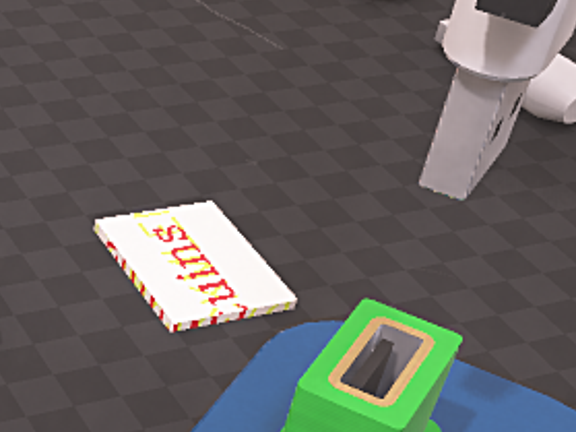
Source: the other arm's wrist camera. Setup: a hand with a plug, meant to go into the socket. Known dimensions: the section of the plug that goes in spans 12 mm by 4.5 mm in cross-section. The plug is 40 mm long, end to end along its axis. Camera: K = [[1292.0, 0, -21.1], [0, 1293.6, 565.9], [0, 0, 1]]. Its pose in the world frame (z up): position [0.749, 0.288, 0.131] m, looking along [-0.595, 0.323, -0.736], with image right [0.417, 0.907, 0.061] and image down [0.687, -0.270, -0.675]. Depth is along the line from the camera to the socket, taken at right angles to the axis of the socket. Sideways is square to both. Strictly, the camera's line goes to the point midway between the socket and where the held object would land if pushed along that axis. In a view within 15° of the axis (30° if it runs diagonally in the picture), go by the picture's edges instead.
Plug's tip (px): [462, 165]
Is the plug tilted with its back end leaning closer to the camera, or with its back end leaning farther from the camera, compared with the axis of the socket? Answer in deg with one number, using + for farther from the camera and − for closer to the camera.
-1.7
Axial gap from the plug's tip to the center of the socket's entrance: 2.0 cm
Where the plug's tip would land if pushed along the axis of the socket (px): [397, 339]
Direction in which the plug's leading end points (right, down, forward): [-0.04, 0.66, 0.75]
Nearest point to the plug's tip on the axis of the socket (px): [446, 186]
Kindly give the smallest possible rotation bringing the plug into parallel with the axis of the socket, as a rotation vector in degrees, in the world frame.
[-2, -1, 0]
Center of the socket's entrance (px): [382, 360]
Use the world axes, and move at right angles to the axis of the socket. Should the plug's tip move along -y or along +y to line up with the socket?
-y
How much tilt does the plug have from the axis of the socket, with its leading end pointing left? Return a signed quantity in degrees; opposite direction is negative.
-0.6
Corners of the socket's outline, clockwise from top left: [382, 322], [424, 340], [382, 400], [337, 381]
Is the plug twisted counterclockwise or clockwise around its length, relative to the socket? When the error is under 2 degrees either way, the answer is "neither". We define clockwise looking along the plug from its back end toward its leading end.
neither
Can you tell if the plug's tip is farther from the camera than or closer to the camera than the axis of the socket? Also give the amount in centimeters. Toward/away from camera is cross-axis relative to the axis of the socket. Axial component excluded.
0.4 cm farther
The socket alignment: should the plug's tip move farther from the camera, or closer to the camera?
Closer
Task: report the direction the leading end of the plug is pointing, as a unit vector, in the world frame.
[-0.01, 0.03, -1.00]
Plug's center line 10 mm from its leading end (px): [498, 64]
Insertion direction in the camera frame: [-0.06, 0.67, 0.74]
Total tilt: 1.8 degrees
